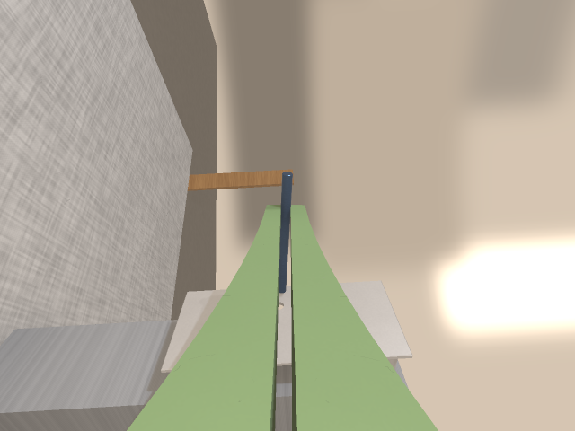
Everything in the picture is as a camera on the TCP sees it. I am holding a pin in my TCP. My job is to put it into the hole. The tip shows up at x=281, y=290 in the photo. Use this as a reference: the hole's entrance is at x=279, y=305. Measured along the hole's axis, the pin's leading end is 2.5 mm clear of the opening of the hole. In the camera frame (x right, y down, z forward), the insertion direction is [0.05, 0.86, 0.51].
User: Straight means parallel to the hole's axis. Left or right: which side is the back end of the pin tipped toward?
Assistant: Right
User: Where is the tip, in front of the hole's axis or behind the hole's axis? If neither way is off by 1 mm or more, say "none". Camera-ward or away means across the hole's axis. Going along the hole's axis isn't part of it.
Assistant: behind
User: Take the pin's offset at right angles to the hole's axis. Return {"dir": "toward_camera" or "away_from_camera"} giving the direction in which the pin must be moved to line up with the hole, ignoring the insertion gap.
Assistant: {"dir": "toward_camera"}
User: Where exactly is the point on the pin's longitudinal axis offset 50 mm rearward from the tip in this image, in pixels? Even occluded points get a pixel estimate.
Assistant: x=286, y=194
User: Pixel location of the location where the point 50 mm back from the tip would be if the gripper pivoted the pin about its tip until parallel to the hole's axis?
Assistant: x=274, y=195
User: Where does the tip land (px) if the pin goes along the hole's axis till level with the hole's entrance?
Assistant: x=282, y=294
